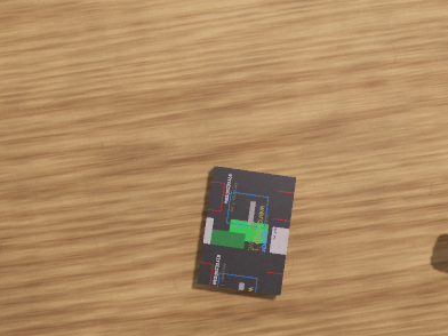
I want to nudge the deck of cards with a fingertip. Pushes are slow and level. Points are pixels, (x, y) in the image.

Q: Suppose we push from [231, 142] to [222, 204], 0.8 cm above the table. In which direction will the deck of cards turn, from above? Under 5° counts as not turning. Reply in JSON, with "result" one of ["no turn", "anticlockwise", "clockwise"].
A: {"result": "anticlockwise"}
